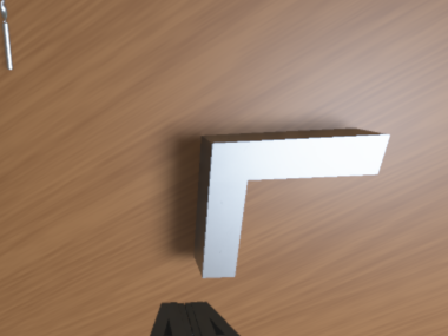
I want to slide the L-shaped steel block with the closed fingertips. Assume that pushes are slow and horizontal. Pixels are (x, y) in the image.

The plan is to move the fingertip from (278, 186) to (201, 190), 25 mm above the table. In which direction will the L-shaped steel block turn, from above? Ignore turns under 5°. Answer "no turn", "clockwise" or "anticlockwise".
no turn

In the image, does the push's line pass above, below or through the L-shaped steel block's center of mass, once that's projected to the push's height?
Through it

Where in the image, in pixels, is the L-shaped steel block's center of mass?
(255, 184)
